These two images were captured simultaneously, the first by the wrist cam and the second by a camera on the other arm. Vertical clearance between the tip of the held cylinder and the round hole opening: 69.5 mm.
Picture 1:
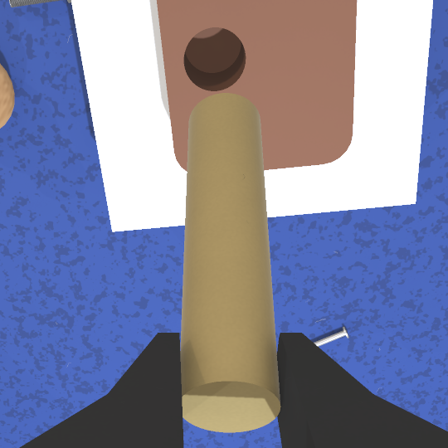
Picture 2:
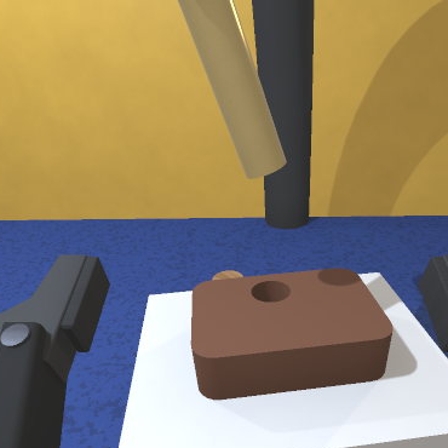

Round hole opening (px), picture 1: x=214, y=60
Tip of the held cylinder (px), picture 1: x=224, y=123
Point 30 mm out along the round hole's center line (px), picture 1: x=217, y=82
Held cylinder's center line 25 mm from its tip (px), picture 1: x=225, y=182
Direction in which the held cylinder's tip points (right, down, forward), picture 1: [0.04, -0.78, 0.63]
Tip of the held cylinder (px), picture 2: x=266, y=169
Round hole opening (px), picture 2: x=270, y=291
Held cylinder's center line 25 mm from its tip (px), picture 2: x=247, y=116
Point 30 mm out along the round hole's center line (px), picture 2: x=269, y=243
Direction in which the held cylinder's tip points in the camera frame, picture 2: [0.35, 0.80, 0.49]
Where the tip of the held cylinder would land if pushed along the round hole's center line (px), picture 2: x=269, y=291
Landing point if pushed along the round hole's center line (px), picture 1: x=216, y=62

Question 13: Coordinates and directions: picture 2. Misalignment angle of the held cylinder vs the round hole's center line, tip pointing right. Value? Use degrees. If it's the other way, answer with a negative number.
18.3

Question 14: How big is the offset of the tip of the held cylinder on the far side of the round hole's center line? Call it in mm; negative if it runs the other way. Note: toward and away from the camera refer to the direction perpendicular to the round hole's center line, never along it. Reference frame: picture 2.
-0.6

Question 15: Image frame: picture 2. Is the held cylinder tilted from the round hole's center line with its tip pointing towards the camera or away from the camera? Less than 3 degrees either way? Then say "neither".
neither

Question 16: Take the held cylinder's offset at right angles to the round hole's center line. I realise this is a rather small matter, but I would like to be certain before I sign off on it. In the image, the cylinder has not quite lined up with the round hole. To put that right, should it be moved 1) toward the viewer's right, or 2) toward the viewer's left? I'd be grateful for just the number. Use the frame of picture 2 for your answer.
1
